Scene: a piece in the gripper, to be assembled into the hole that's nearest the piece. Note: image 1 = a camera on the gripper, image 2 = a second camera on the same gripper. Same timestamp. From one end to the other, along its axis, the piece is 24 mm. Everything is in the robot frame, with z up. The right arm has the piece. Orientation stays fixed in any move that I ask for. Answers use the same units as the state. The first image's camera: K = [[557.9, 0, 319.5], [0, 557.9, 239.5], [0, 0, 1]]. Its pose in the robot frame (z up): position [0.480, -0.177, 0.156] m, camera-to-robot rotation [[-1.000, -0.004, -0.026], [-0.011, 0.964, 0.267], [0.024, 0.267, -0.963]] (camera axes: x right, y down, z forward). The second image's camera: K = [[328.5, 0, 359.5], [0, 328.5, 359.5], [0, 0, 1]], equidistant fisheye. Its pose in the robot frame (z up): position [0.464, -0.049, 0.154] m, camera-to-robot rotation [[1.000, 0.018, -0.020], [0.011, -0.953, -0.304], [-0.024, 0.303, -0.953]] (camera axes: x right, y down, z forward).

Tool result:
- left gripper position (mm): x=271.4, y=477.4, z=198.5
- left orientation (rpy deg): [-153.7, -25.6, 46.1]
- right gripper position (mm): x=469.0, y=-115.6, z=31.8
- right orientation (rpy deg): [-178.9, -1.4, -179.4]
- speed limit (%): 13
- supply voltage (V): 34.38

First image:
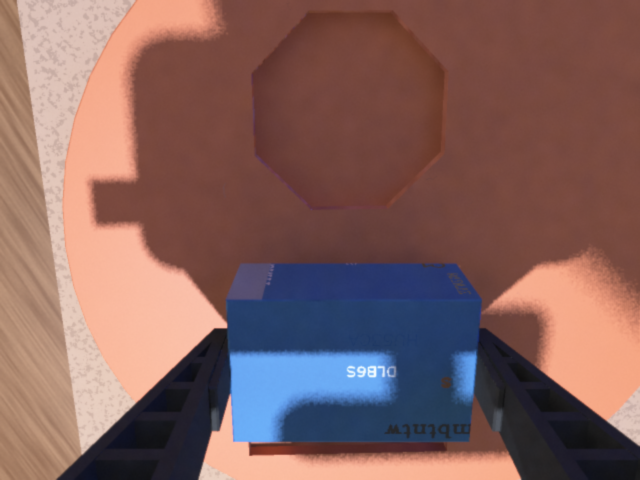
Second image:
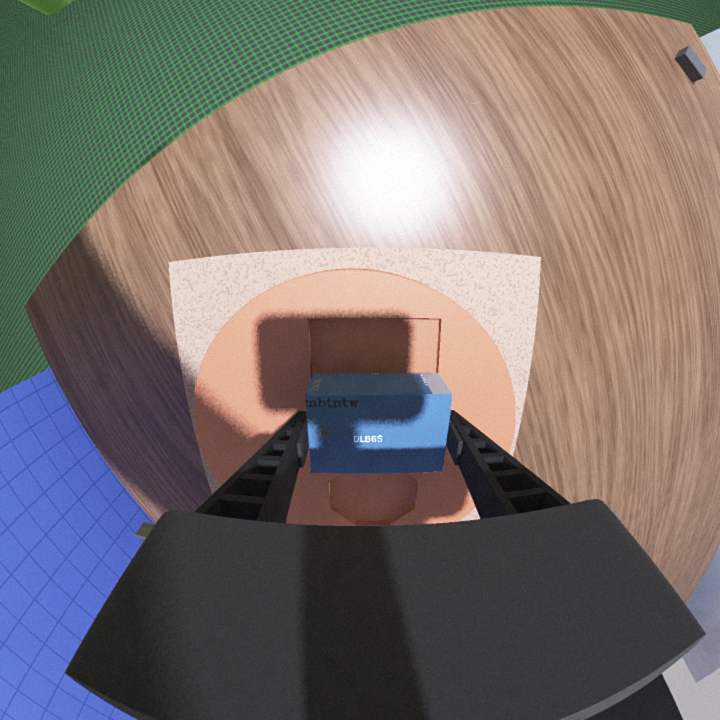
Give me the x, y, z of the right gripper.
x=469.0, y=-115.6, z=31.8
